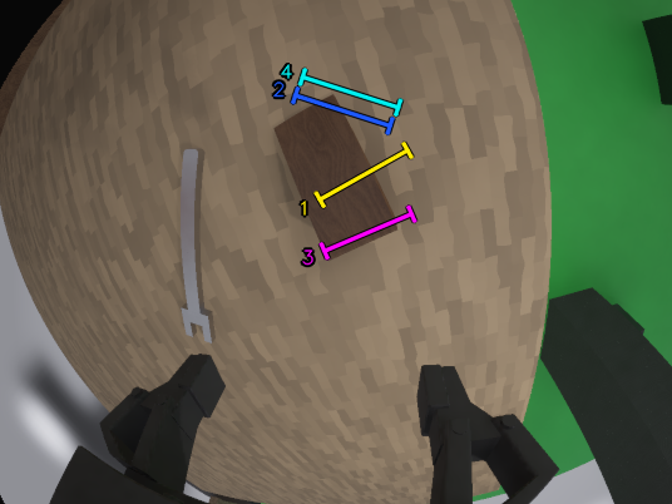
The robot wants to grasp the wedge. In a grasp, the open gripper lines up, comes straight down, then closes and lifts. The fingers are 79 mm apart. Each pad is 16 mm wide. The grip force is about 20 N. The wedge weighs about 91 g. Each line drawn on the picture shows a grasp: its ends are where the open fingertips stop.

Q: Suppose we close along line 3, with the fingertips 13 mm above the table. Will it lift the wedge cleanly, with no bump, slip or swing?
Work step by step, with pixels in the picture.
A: Open fingertips: (324, 251) and (411, 214)
Way in: clear.
The fingers overlap it by 31 mm from their tips.
Width at the pads: 55 mm
Once gripped, the pads press on it head-on.
Weight: about 91 g
Center of mass: (341, 189), 39 mm horizontally from the middle of where it's gripped
The pads can hold that.
Answer: Yes.
